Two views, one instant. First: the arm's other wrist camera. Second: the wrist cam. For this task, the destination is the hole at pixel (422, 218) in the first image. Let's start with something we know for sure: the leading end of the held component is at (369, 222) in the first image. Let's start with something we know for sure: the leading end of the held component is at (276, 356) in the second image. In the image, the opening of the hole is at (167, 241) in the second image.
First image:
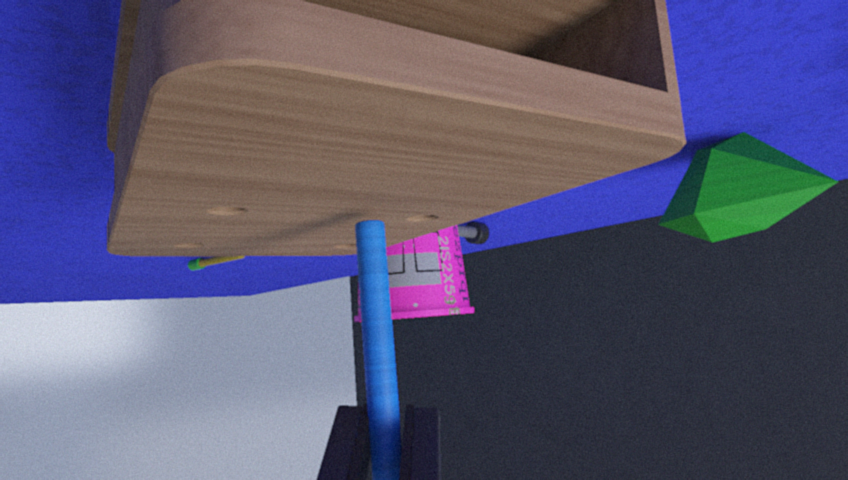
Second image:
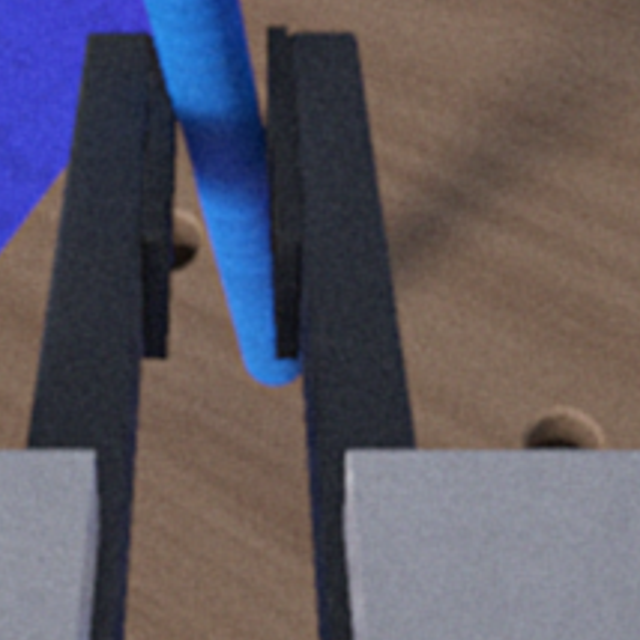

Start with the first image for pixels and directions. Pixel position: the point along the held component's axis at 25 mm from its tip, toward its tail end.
(378, 341)
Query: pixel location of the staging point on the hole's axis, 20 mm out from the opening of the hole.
(428, 301)
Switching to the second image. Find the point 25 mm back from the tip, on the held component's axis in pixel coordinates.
(250, 243)
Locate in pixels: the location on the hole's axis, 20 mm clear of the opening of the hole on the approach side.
(141, 141)
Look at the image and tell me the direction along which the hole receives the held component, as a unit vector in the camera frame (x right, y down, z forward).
[0.10, 0.60, 0.80]
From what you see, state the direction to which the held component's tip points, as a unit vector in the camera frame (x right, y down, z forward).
[0.12, 0.57, 0.82]
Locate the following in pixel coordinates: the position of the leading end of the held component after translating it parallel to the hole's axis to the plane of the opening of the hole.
(278, 368)
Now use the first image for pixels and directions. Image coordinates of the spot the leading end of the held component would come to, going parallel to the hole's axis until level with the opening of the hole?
(368, 209)
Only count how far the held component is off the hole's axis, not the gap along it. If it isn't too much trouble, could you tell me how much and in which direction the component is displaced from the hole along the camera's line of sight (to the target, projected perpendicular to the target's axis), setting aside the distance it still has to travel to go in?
14.5 mm toward the camera
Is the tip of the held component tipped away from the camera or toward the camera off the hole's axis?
away
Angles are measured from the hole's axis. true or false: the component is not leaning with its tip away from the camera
false
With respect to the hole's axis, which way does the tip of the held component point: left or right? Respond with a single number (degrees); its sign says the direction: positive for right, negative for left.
-1
